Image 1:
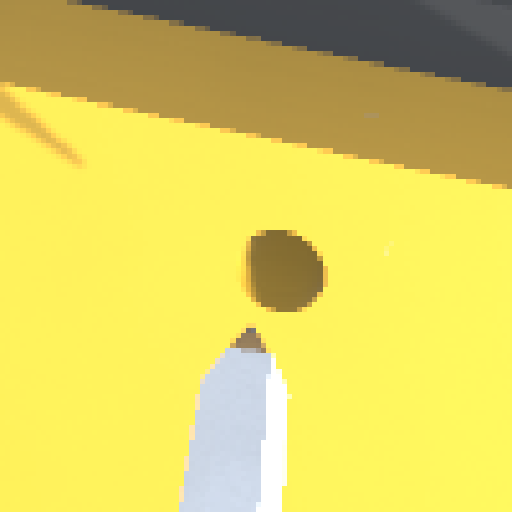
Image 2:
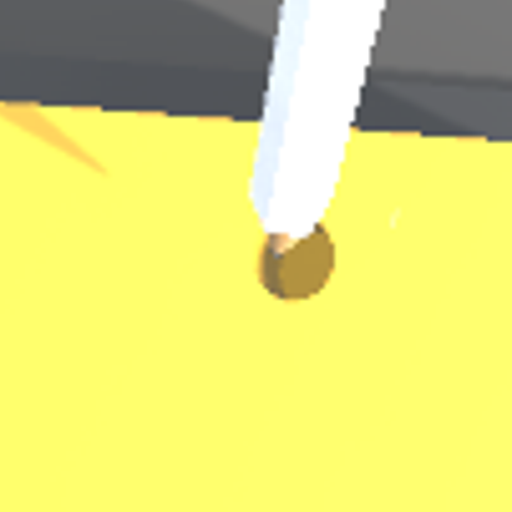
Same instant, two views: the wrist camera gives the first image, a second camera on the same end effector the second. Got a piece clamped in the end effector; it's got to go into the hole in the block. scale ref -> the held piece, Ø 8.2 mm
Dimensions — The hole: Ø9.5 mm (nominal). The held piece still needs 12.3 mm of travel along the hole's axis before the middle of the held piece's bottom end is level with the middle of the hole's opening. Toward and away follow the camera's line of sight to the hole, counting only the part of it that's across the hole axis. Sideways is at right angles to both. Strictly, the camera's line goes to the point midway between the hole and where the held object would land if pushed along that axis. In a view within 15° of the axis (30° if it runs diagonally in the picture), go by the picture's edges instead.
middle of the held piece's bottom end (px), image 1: (250, 329)
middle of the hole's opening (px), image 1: (280, 271)
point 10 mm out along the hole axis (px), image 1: (257, 312)
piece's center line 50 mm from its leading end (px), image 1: (231, 499)
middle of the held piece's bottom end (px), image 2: (277, 253)
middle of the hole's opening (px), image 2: (293, 257)
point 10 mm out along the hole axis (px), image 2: (280, 248)
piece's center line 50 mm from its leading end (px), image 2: (312, 96)
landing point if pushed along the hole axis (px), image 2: (293, 264)
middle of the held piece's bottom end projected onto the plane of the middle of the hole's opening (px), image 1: (279, 277)
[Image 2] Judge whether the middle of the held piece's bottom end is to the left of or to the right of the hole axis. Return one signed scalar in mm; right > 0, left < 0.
-0.1
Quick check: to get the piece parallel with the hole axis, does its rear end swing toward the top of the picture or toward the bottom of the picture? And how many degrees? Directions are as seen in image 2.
down, 10.7 deg
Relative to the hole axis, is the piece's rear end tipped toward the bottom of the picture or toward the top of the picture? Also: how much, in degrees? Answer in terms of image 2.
up, 10.7 deg
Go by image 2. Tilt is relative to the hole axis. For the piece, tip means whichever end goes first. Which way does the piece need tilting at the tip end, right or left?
Right
